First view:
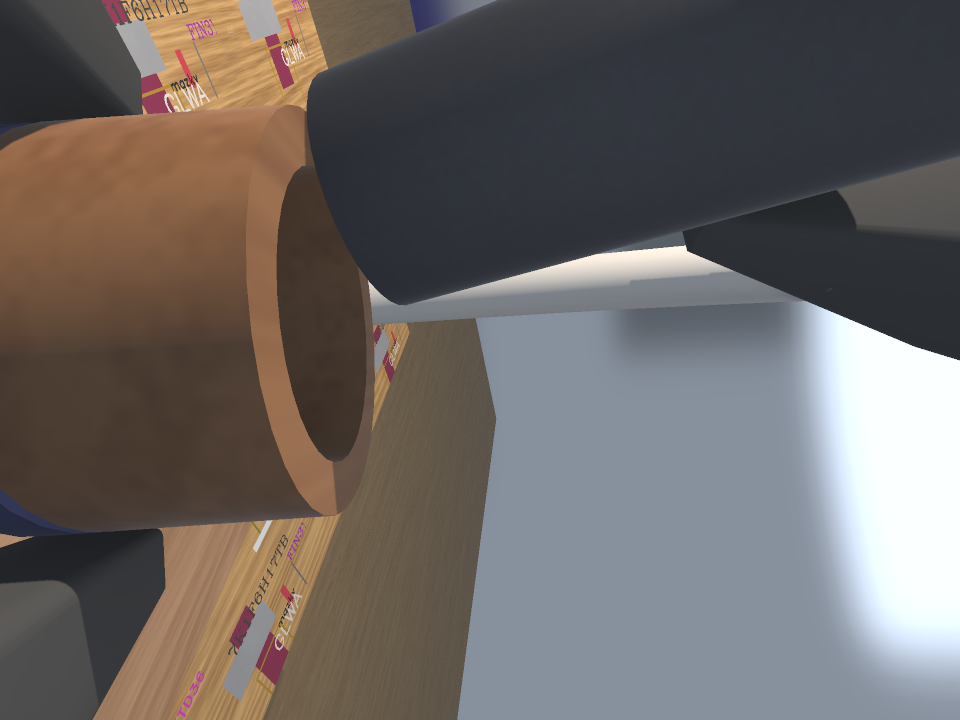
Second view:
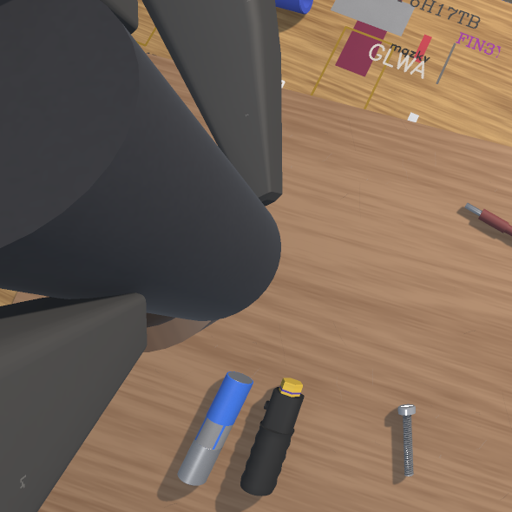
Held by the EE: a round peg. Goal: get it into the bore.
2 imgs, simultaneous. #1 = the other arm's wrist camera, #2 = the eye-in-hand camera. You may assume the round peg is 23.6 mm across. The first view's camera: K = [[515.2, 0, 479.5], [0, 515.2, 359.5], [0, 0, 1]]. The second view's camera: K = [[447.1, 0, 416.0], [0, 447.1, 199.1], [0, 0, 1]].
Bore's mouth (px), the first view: [333, 317]
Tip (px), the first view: [375, 194]
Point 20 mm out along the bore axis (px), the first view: [550, 301]
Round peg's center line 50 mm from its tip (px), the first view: [935, 9]
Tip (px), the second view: [213, 252]
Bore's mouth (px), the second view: [139, 255]
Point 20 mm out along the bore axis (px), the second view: [59, 268]
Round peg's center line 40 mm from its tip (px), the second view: [62, 161]
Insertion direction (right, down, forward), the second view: [-0.07, 0.03, 1.00]
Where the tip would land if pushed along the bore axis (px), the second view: [220, 250]
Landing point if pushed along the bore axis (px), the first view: [341, 197]

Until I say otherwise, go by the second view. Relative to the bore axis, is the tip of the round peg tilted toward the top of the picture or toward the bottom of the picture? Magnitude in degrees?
Down, 16°

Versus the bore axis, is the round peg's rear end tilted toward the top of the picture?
Yes

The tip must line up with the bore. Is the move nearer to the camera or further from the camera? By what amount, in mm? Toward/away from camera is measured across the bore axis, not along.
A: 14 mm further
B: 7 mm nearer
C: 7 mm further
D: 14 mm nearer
A

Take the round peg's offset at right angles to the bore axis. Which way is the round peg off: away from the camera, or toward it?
toward

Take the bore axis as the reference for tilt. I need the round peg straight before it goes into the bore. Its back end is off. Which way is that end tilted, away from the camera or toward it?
Toward the camera.

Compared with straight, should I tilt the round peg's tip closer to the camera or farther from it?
Closer to the camera.
